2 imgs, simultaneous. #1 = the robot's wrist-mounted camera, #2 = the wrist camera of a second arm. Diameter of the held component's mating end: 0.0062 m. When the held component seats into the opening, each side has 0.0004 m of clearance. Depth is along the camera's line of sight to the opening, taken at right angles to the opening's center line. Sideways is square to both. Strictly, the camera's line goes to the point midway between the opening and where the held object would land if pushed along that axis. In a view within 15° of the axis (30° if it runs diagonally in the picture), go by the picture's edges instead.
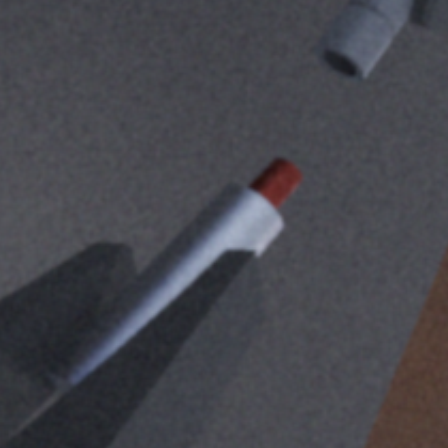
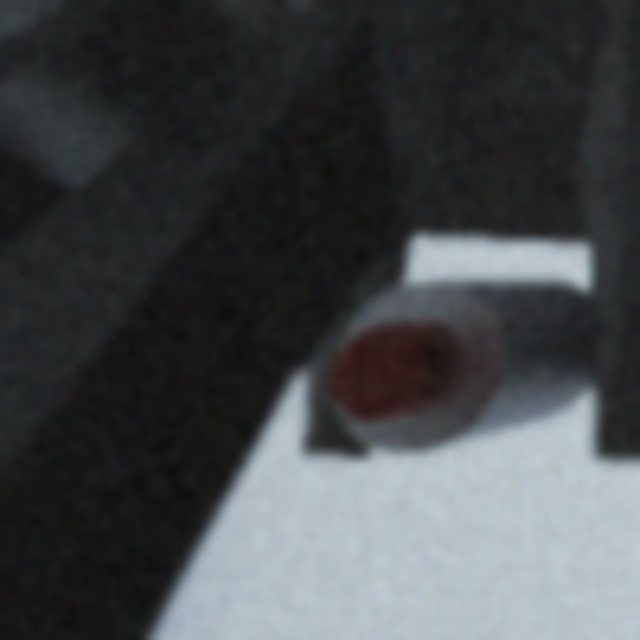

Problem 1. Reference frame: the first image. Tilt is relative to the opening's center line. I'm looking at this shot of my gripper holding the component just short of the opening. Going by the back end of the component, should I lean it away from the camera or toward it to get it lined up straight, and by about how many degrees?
Away from the camera, 12°

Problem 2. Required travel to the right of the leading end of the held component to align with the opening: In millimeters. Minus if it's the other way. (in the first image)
-4.0

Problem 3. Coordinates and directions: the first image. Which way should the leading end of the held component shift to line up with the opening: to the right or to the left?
left

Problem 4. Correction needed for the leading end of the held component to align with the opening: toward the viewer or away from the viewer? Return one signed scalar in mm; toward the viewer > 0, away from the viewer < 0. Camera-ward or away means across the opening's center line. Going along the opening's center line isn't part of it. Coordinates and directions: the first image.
2.7

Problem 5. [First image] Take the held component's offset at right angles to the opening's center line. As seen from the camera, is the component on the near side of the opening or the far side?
far

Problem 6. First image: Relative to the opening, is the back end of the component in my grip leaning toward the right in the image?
No

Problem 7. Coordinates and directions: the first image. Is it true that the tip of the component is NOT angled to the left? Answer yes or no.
yes

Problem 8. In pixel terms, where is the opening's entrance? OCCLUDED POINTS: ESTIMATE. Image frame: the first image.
[338, 63]

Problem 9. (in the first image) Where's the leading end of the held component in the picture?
[288, 169]

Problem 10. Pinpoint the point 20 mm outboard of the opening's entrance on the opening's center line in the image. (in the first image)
[273, 150]

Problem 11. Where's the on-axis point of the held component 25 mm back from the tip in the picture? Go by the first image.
[180, 288]

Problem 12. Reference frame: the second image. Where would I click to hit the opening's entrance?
[317, 219]

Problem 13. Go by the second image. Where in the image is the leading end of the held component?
[377, 372]

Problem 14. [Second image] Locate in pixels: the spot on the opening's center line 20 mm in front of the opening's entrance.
[416, 297]

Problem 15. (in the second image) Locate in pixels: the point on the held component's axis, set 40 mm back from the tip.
[531, 350]

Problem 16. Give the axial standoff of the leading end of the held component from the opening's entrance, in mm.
20.8 mm

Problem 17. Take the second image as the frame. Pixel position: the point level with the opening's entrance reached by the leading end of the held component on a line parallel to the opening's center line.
[267, 300]

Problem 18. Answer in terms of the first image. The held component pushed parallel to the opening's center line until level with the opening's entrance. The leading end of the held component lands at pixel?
[353, 80]
